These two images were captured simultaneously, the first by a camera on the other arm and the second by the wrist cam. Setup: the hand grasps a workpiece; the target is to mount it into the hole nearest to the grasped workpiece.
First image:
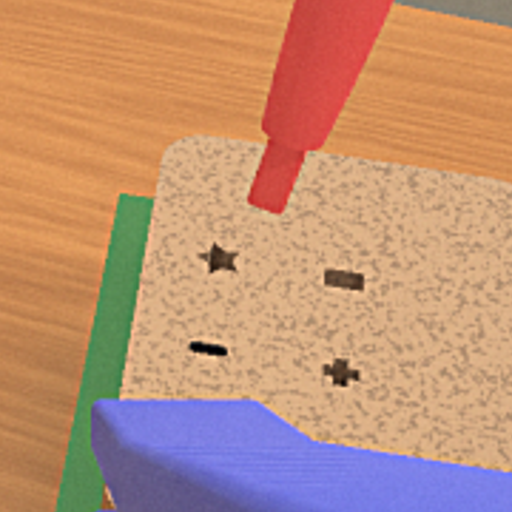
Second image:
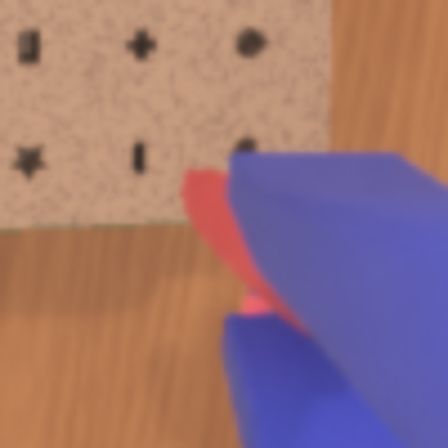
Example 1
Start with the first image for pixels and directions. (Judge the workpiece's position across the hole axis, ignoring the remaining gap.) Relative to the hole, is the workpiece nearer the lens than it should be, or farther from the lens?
Nearer

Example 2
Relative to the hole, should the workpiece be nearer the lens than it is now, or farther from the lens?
Farther

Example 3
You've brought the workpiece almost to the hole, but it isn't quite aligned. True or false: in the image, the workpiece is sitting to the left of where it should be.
False

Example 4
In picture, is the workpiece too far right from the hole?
Yes

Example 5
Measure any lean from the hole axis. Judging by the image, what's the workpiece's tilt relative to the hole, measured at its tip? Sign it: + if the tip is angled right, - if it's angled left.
-5.5°

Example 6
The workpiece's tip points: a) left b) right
a

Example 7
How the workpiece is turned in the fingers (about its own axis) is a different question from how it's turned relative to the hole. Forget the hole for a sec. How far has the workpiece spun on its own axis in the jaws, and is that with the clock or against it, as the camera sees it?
11.9 degrees with the clock

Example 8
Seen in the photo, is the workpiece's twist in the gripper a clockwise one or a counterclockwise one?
It's a clockwise twist.

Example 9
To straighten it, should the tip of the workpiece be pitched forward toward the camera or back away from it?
The tip should be pitched back away from the camera.

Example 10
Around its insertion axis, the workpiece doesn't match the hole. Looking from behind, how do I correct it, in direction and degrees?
Counter-clockwise by 12.0°

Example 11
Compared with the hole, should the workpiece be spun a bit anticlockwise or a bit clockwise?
anticlockwise
